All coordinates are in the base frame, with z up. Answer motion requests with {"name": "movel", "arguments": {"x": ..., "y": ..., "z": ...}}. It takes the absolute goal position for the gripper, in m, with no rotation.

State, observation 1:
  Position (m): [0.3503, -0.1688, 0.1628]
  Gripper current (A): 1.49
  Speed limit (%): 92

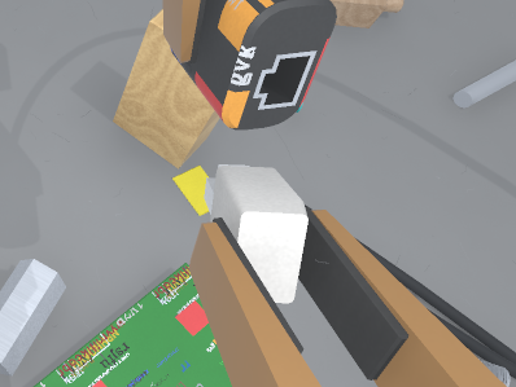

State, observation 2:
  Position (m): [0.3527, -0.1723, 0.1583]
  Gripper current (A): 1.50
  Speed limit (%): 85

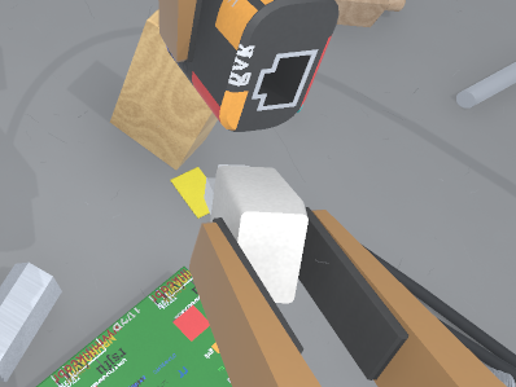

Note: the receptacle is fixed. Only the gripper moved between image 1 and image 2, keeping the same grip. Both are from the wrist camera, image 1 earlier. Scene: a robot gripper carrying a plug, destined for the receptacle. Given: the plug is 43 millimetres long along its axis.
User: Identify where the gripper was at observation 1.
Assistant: [0.3503, -0.1688, 0.1628]
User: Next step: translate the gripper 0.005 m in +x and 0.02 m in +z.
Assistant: {"name": "movel", "arguments": {"x": 0.3577, "y": -0.1723, "z": 0.1783}}
